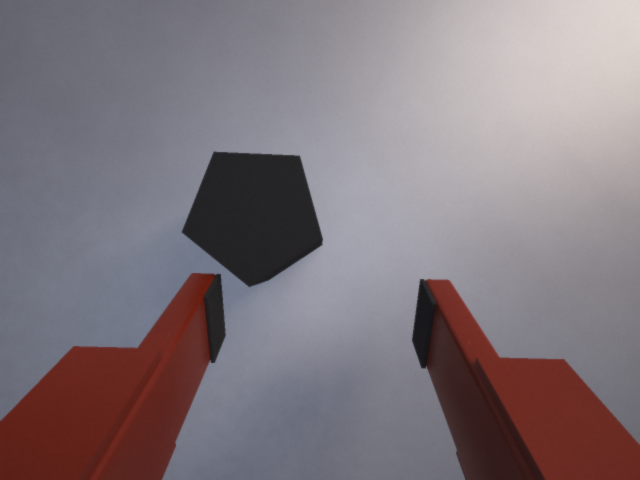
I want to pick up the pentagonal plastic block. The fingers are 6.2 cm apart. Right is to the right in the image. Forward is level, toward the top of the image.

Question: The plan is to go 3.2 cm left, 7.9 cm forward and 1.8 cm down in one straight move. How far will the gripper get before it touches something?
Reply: About 0.7 cm
